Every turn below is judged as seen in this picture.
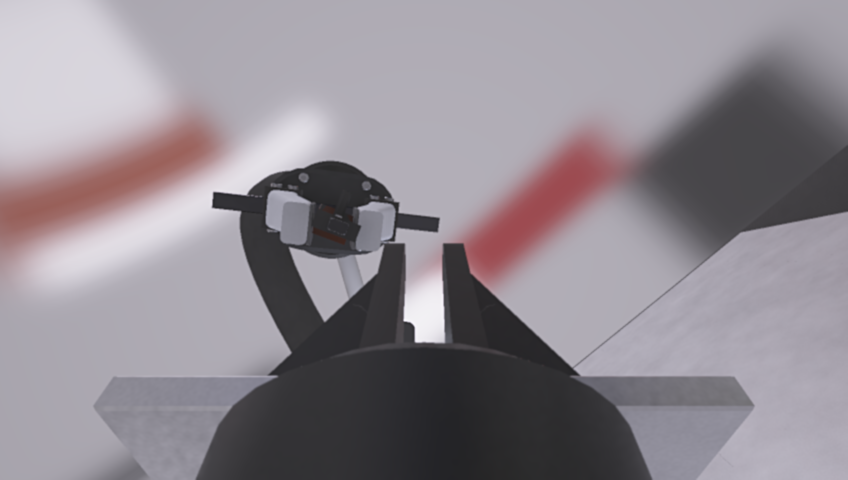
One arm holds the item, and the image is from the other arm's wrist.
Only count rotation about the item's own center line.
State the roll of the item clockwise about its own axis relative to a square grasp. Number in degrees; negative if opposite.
15
